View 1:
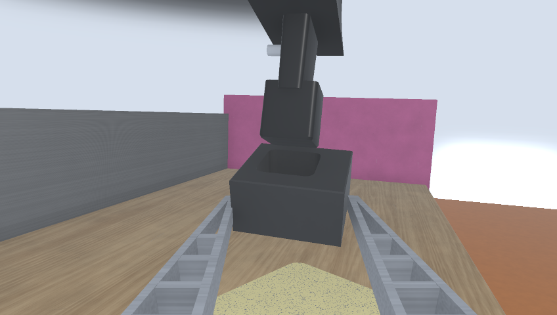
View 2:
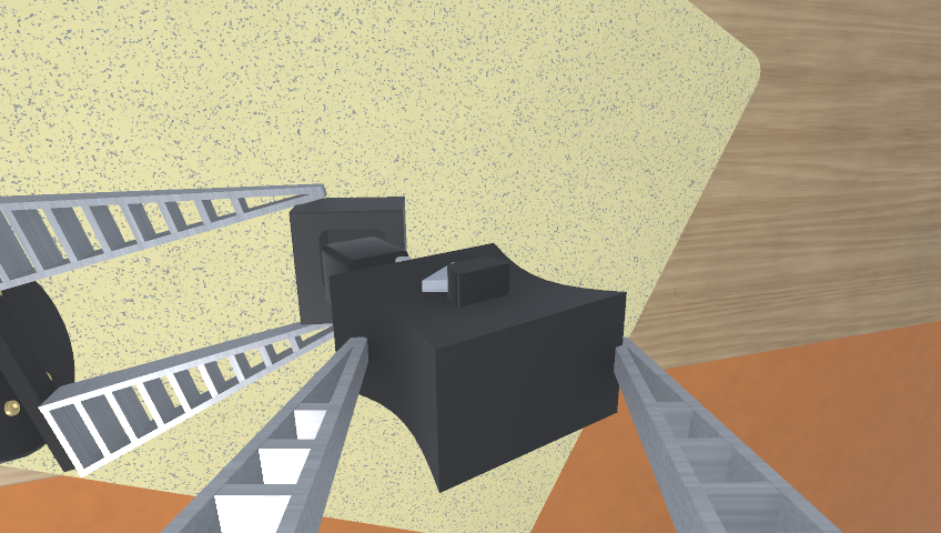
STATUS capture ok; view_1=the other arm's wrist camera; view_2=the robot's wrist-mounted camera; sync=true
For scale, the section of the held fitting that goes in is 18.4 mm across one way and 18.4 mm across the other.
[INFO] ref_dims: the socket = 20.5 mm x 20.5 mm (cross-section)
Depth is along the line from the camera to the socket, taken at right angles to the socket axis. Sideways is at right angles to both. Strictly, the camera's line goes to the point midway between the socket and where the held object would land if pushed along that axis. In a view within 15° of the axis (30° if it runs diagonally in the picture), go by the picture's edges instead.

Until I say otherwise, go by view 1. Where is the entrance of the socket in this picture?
[289, 161]

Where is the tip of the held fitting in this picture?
[290, 142]

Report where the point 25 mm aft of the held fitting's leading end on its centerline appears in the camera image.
[297, 74]

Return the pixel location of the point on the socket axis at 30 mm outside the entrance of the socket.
[289, 78]

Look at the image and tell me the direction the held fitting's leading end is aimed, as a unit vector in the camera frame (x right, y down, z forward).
[-0.10, 0.99, -0.10]

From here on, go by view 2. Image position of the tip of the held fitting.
[351, 269]

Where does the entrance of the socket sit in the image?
[353, 261]

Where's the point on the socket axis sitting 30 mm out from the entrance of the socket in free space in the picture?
[341, 296]

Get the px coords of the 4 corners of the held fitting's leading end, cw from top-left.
[321, 245], [376, 236], [379, 290], [326, 302]

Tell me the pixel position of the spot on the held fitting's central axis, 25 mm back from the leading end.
[389, 292]

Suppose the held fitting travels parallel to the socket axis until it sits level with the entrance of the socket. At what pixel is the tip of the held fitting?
[354, 261]

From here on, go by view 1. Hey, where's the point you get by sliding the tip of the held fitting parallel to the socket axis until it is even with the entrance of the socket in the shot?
[290, 161]

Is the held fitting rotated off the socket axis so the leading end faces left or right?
Left

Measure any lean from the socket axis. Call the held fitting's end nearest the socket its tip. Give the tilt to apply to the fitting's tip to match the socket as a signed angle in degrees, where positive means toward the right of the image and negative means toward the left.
+6°

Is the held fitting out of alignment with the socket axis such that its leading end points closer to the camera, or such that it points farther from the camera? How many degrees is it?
30° closer

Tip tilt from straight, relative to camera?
30° toward the camera.

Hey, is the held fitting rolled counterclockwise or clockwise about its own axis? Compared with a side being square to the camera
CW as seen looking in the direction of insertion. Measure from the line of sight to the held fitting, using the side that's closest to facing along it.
Clockwise
